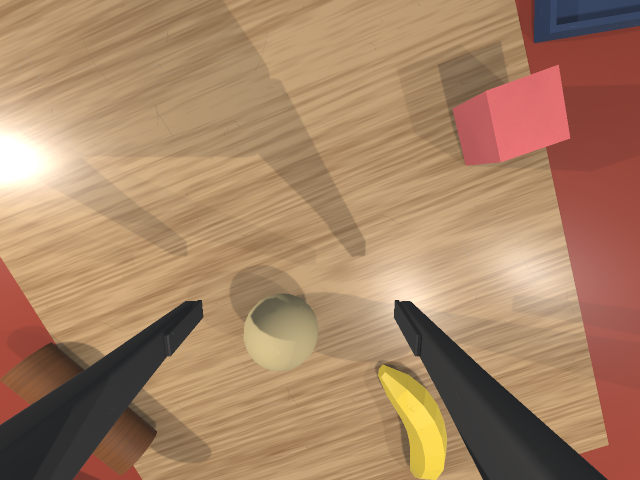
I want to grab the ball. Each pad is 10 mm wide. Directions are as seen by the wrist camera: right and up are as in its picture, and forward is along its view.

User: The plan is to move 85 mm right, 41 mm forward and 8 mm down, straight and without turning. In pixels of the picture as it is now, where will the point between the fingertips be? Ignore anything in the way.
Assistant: [432, 305]

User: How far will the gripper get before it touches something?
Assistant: About 28 mm
